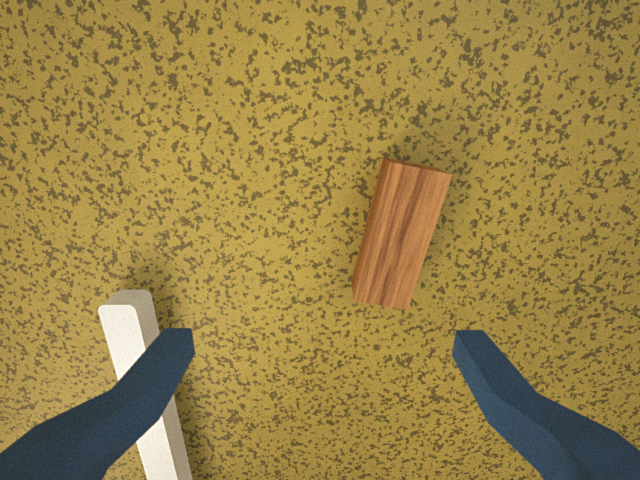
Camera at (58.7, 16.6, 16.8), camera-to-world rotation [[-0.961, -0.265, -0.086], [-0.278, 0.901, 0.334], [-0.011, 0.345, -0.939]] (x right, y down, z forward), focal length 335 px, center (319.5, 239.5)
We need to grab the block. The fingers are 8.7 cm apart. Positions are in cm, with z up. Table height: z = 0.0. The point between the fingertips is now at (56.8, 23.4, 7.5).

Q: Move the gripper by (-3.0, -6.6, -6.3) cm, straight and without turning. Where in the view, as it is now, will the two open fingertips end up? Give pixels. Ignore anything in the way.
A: (331, 155) and (523, 155)

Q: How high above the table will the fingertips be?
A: 1.1 cm

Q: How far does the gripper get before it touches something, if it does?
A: All the way

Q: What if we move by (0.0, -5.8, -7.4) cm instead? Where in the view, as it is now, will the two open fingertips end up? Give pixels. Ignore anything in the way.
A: (267, 149) and (447, 150)

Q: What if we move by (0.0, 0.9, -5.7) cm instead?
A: (232, 284) and (405, 285)

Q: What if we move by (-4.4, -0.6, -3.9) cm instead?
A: (323, 300) and (517, 301)
